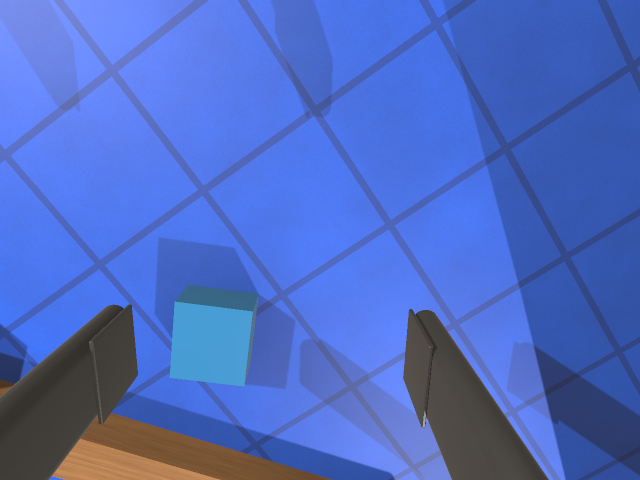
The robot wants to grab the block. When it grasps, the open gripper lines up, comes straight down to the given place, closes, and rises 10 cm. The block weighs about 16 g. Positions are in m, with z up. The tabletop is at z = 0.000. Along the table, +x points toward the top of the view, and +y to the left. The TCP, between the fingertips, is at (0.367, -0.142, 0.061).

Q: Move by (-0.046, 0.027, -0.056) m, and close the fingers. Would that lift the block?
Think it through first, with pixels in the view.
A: Open fingertips: (136, 374) and (311, 377)
Their height above the table: 0.005 m
Way in: clear.
The fingers overlap it by 0.013 m from their tips.
Width at the pads: 0.029 m
Once gripped, the pads press on it head-on.
Weight: about 16 g
Center of mass: (215, 334), 0.015 m horizontally from the middle of where it's gripped
The pads can hold that.
Answer: Yes.
